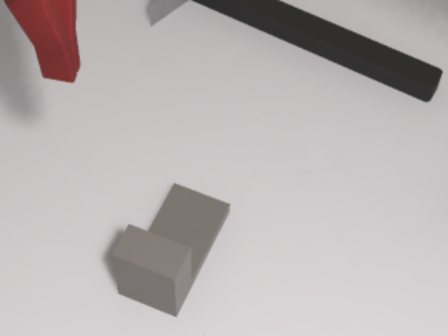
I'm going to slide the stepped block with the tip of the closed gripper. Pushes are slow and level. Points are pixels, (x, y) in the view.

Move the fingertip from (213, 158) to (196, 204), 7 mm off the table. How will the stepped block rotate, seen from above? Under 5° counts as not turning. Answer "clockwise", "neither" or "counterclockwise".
neither
